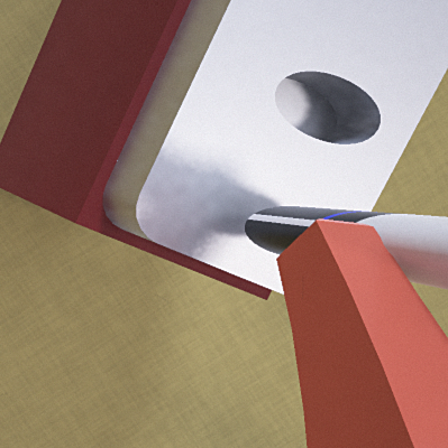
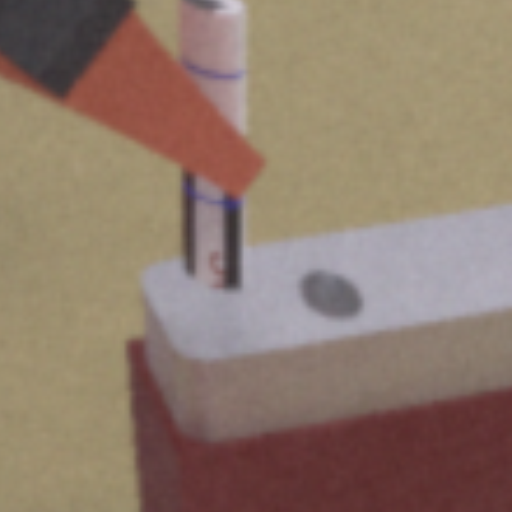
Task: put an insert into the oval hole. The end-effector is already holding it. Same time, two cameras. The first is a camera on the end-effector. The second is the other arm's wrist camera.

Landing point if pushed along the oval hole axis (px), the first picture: x=266, y=224
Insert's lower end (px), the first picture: x=297, y=231

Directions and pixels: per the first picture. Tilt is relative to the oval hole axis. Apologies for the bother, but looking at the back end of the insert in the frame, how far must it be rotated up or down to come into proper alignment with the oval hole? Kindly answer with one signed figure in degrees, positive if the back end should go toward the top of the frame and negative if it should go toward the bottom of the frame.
-4°
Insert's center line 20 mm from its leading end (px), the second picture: x=212, y=163
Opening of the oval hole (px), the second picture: x=330, y=294
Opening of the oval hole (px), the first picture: x=327, y=108

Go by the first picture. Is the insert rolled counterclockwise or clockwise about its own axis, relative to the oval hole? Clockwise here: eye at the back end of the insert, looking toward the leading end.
Counterclockwise

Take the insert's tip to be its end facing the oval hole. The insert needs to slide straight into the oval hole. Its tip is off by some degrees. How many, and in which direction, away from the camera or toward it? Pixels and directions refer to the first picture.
2 degrees, away from the camera.
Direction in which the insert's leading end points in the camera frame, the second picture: [-0.03, 0.91, 0.42]
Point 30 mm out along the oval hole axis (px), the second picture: x=327, y=137
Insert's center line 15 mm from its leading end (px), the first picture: x=369, y=241

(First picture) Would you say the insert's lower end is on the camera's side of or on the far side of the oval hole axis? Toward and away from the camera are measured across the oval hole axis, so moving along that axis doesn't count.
Camera's side

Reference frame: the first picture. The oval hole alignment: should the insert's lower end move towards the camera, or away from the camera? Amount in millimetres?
6 mm away
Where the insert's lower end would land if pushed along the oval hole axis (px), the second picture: x=215, y=313
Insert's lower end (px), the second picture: x=213, y=273

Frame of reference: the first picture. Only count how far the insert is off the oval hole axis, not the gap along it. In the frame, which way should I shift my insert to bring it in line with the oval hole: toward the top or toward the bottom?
top

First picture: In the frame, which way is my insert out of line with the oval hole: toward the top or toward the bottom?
bottom

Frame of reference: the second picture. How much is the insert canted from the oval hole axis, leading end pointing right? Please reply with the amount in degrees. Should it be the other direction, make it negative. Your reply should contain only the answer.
-2

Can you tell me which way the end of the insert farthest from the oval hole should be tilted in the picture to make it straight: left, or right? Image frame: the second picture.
Left
